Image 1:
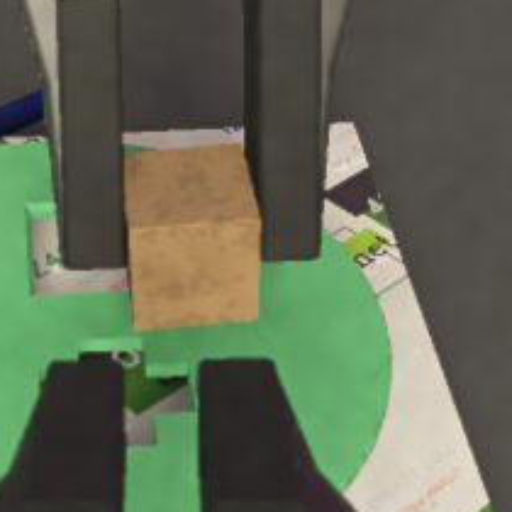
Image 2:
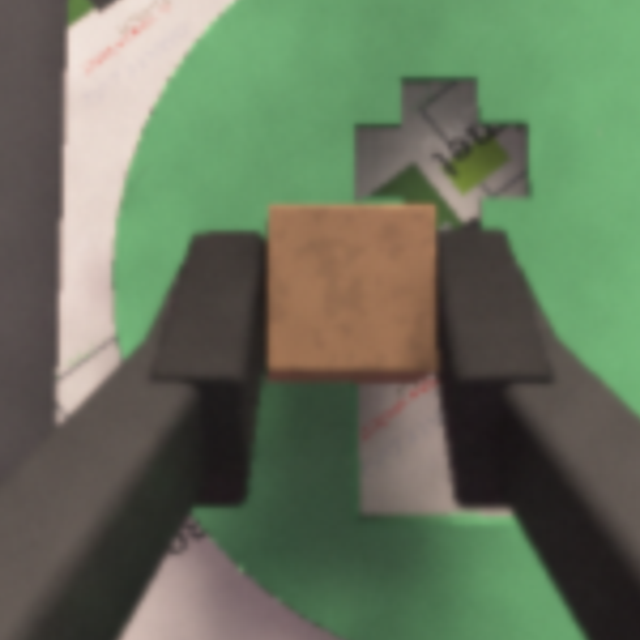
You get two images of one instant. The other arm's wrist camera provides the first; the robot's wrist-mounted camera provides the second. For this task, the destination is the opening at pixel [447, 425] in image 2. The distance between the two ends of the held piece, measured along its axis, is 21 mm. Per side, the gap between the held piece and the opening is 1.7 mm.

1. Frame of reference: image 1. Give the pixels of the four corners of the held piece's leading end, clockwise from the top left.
(123, 253), (239, 242), (257, 320), (134, 331)
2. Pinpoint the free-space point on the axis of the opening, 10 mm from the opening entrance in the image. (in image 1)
(99, 199)
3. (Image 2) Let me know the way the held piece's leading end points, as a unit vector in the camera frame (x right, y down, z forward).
[0.03, 0.19, 0.98]
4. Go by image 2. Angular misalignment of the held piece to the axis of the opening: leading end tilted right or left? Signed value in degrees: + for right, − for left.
-3.7
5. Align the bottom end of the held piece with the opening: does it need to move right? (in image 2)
Yes
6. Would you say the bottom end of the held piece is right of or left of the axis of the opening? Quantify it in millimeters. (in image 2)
Left, 14 mm
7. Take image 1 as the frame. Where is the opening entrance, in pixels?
(99, 244)
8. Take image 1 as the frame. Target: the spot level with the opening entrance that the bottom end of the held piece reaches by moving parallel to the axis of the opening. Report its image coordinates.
(187, 299)
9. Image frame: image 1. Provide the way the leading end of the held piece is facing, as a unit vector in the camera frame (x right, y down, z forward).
[0.09, 0.72, 0.68]
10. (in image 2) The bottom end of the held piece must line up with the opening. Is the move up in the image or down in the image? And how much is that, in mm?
Down, 15 mm
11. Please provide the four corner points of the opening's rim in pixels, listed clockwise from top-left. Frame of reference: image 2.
(358, 338), (533, 337), (539, 516), (360, 514)
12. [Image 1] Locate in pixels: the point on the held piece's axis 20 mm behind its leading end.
(186, 189)
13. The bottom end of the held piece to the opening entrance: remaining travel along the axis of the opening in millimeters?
3 mm
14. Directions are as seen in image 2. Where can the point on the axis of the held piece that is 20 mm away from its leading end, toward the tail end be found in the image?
(351, 288)
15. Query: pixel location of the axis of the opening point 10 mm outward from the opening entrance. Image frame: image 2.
(452, 422)
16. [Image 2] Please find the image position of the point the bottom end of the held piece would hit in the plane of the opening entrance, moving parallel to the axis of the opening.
(341, 310)
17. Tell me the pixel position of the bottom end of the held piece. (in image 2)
(341, 308)
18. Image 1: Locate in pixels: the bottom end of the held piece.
(188, 285)
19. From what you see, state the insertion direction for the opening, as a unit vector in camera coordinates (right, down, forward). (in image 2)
[0.10, 0.19, 0.98]
